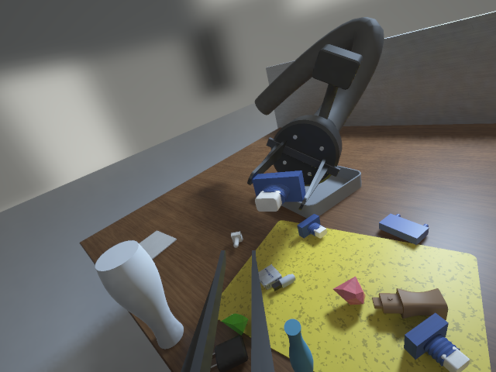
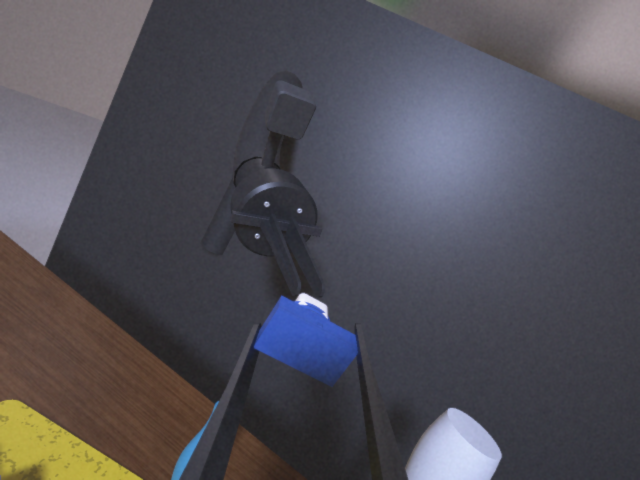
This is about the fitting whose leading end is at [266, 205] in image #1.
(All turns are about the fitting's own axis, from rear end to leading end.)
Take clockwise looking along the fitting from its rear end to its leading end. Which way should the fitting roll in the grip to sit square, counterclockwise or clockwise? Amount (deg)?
counterclockwise, 32°
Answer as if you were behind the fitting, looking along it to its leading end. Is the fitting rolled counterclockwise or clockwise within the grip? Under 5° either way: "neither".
clockwise
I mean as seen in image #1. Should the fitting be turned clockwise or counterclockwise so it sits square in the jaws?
clockwise
